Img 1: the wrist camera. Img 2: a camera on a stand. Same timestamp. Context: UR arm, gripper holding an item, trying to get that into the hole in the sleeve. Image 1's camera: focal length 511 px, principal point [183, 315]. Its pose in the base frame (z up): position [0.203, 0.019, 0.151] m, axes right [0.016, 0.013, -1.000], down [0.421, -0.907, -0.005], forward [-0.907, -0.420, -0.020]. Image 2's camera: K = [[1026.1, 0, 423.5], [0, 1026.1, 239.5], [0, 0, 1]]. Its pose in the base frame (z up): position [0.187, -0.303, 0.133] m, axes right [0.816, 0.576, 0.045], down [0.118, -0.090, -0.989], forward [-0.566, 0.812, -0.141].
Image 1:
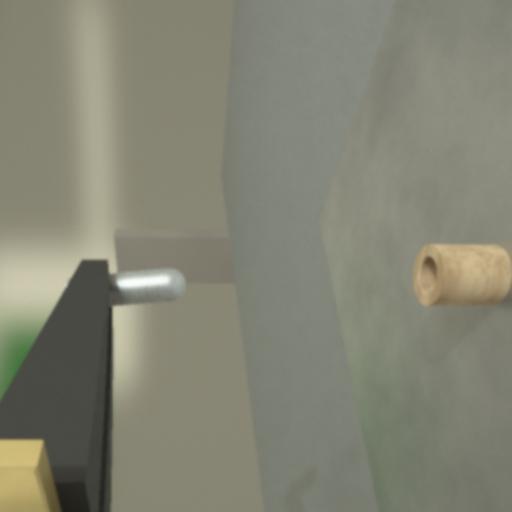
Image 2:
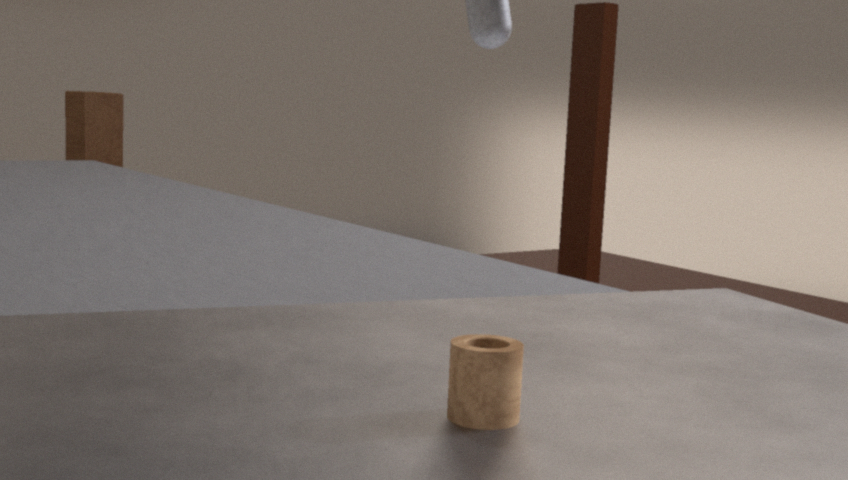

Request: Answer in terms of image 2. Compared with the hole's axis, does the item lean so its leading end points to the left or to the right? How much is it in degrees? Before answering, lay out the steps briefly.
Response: Leading end at [493, 48]
10 mm back along its center line: [488, 13]
If it were straight, that would be at [495, 12]
The difference has a component of 6.7 px to the left
At about 3.51 px/mm, that's 6.7 / 3.51 = 1.9 mm
Its rear end leans asin(1.9 / 10) = 11° that way, so its leading end points to the right
So: Right, 11°
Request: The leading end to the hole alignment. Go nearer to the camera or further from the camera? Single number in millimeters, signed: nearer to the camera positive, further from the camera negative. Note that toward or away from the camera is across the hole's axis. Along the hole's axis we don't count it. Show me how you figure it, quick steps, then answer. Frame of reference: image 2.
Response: Image 2: leading end at [493, 48], hole at [487, 342]
Image 1: leading end at [185, 283], hole at [427, 275]
Let g be the gap along the axis, d the offset away from image 2's camera, and s the offset to the right in image 2
s ≈ -2.9 mm
In image 2 it looks 84.0 mm out along the axis: 0.97 g + 0.24 d = 84.0
In image 1 it looks 3.6 mm across the axis (down is positive): -0.98 d - 0.19 s = 3.6
Solving: g = 87.4 mm, d = -3.1 mm
So: -3.1
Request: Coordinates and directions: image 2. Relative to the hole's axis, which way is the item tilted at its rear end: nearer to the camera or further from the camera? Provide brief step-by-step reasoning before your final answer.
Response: If it were straight, the item would be seen about 93° from end-on
It's seen about 89° from end-on
Its rear end leans 93 - 89 = 4° nearer to the camera, so its leading end points further from the camera
So: Nearer
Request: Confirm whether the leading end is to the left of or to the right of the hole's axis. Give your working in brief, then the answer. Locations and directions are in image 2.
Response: Leading end at [493, 48], hole at [487, 342]
Gap along the axis ≈ 87.2 mm
Pushed straight in, it lands at [477, 344]
Its miss has a component of 9.6 px to the left
Scale that way ≈ 3.34 px/mm
Offset = 9.6 / 3.34 = 2.9 mm
So: Left
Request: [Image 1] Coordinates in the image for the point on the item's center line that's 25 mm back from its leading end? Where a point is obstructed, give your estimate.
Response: [119, 289]
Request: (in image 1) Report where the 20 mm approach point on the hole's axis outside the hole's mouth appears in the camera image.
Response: [372, 274]
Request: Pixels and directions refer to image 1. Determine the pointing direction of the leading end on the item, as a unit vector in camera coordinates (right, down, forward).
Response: [0.98, -0.08, -0.16]
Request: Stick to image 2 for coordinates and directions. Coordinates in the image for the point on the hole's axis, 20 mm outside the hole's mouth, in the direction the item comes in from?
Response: [490, 277]
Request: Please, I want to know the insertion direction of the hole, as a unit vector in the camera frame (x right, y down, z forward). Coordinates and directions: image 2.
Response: [-0.05, 0.99, 0.14]
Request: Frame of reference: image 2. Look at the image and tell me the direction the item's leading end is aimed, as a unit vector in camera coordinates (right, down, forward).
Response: [0.15, 0.97, 0.19]
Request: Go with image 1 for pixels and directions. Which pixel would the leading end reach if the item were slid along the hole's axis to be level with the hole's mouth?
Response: [423, 284]
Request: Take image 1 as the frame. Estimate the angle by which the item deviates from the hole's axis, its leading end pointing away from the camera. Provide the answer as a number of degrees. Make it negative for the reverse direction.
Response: -10
